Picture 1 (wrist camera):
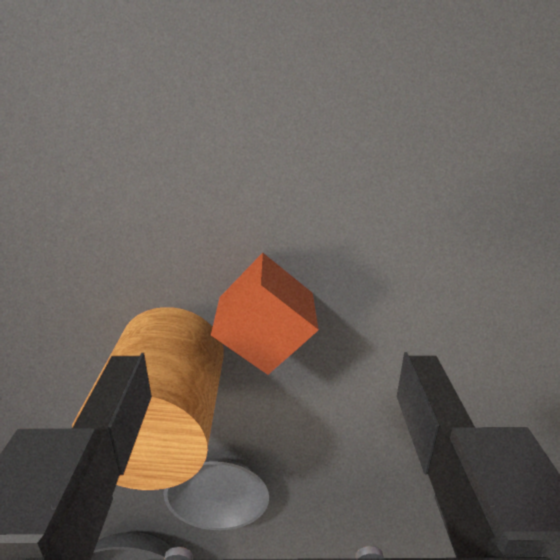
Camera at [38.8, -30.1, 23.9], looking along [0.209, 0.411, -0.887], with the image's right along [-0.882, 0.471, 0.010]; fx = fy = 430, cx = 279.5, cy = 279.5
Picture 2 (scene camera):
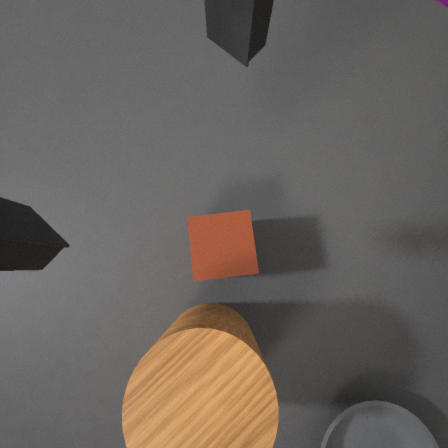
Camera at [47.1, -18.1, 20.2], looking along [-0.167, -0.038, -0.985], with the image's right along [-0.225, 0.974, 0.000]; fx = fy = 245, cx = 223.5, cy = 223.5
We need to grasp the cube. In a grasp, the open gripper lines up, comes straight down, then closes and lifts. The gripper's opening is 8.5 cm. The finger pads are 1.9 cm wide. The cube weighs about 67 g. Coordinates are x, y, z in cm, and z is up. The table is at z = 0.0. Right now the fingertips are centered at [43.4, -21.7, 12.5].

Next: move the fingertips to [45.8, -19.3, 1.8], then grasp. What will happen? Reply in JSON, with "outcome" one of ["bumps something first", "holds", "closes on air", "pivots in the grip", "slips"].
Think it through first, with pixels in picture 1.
Open fingertips: [188, 299] and [330, 299]
Their height above the table: 1.8 cm
Way in: clear.
The fingers overlap it by 2.4 cm from their tips.
Width at the pads: 5.9 cm
Once gripped, the pads press on it head-on.
Weight: about 67 g
Center of mass: [265, 312], 0.7 cm horizontally from the middle of where it's gripped
The pads can hold that.
Answer: {"outcome": "holds"}
